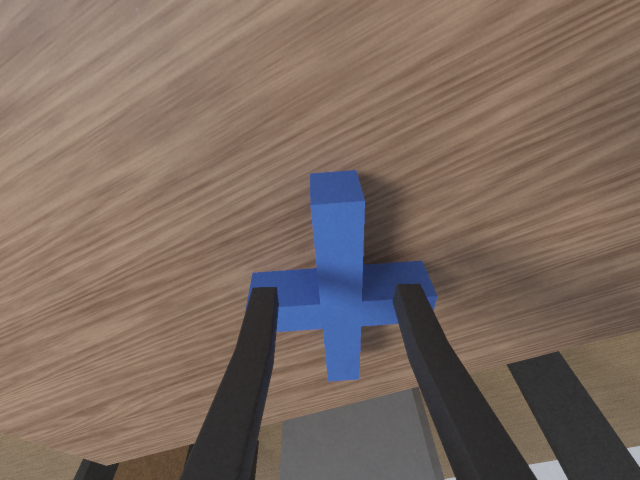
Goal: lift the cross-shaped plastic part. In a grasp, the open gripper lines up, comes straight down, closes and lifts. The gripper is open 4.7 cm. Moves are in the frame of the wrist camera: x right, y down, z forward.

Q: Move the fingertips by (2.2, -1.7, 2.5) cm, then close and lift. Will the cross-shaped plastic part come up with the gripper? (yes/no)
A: no

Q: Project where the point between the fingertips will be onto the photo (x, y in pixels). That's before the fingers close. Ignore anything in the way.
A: (379, 251)

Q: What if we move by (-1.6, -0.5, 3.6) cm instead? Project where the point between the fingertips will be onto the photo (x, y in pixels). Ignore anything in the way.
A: (301, 273)

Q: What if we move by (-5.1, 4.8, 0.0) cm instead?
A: (210, 412)
